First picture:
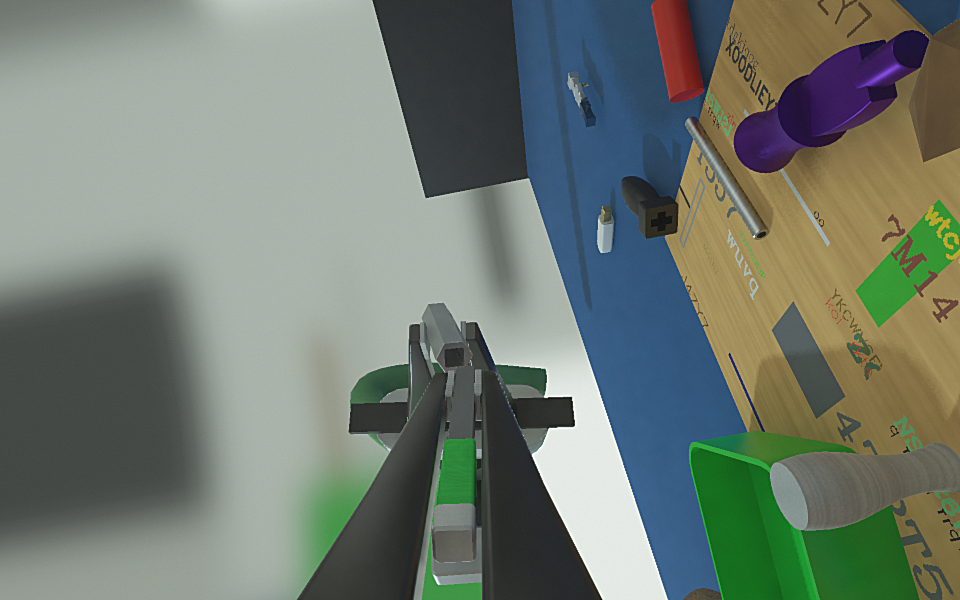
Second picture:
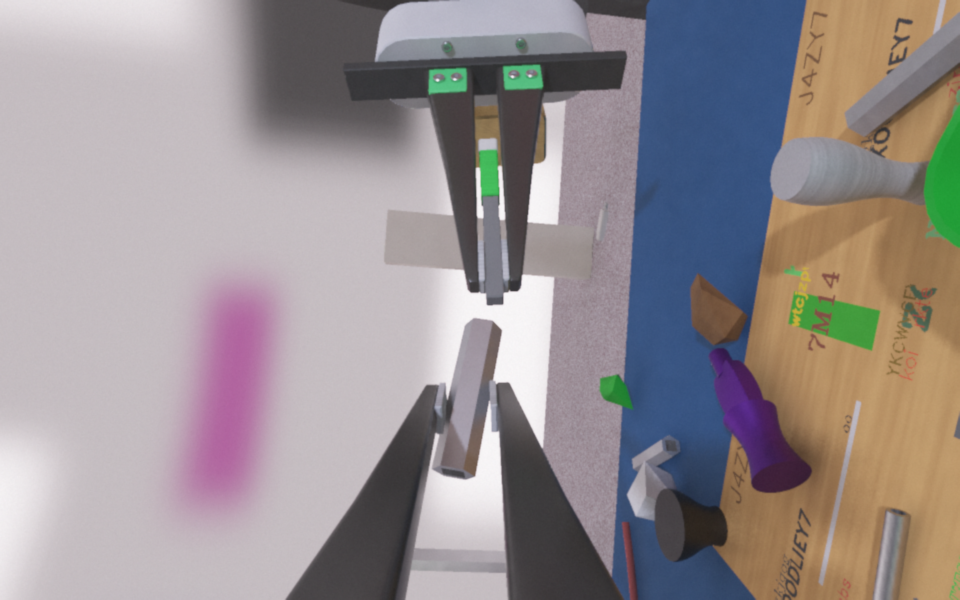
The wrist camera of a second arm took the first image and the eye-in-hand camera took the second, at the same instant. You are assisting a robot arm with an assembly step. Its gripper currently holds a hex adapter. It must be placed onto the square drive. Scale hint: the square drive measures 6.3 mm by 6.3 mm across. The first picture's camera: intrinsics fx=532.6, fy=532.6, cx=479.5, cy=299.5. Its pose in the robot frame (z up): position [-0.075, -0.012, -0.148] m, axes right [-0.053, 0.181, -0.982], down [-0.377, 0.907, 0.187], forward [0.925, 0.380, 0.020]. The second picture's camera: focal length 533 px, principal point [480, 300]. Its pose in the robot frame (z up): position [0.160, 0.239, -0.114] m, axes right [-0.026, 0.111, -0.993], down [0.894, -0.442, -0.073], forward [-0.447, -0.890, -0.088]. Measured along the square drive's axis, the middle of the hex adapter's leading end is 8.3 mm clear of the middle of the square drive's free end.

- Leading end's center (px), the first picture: [454, 357]
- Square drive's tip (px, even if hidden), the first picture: [466, 374]
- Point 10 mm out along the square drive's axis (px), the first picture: [467, 363]
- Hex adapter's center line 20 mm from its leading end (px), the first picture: [446, 338]
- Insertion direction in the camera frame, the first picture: [0.00, 0.26, -0.97]
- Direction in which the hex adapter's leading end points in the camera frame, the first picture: [0.20, 0.26, -0.95]
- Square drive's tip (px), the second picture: [495, 301]
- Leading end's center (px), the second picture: [483, 326]
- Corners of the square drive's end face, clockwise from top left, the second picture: [487, 297], [502, 296], [502, 305], [487, 306]
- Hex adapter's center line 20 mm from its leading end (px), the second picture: [472, 380]
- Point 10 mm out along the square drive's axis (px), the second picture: [496, 326]
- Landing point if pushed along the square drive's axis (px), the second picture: [483, 306]
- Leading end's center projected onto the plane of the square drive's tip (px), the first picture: [453, 366]
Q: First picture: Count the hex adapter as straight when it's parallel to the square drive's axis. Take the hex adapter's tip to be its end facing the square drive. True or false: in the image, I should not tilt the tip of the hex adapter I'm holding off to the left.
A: False
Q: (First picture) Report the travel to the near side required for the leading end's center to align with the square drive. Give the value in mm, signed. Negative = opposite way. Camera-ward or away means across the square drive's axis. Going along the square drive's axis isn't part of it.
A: -2.2
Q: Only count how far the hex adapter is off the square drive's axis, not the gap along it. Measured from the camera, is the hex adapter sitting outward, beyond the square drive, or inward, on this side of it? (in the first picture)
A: Inward
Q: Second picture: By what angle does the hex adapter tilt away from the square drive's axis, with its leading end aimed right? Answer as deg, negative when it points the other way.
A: 11.7
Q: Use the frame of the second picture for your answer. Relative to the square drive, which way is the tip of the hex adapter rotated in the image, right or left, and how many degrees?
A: Right, 11.7 degrees
